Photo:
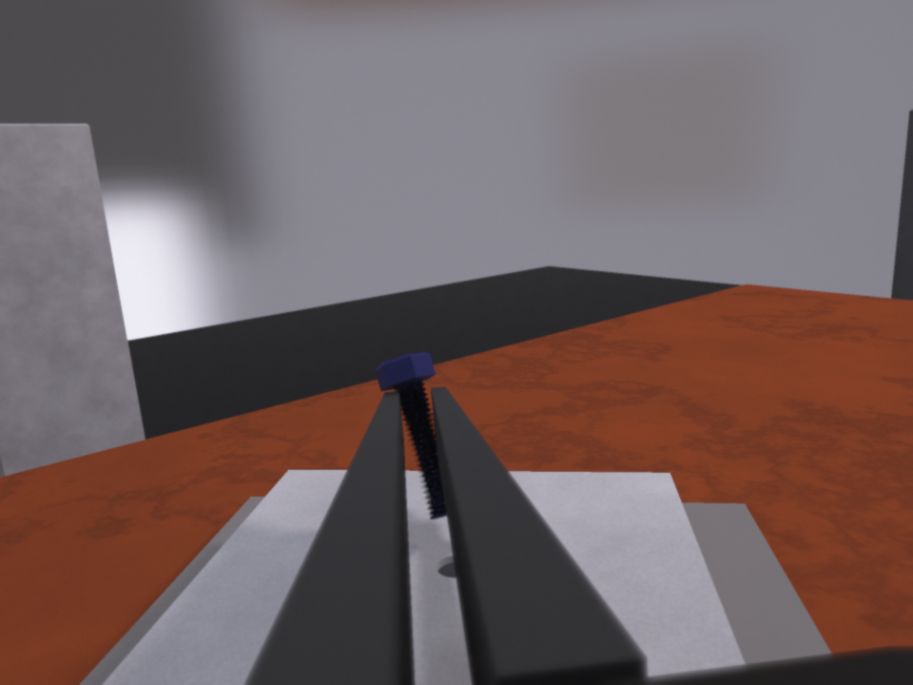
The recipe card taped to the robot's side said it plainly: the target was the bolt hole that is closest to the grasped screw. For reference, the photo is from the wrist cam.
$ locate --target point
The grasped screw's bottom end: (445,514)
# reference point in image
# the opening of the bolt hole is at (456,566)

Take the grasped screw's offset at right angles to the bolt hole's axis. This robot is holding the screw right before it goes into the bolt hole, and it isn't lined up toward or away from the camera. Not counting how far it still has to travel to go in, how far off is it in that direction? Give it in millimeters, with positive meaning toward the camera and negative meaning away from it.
-7 mm
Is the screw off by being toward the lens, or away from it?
Away from the lens, 7 mm.
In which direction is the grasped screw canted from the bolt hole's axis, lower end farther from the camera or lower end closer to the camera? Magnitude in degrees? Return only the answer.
Closer, 23.4°
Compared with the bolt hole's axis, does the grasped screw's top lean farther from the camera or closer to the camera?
Farther
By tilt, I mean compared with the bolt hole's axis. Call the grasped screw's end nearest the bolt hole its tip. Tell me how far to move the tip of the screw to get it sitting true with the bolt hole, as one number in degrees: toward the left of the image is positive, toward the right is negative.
12.5°
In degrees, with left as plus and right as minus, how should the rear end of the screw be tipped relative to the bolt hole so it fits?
-12.5°
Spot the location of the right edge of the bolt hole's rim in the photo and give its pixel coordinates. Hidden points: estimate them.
(475,564)
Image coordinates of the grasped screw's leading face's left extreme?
(430,519)
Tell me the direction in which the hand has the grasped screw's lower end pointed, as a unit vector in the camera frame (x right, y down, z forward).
[0.28, 0.95, -0.16]
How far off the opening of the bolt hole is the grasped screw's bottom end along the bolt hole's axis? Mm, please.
9 mm
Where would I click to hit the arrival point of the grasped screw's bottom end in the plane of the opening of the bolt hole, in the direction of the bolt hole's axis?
(448,550)
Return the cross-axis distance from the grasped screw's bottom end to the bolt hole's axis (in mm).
7 mm
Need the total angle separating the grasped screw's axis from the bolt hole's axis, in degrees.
26.4°
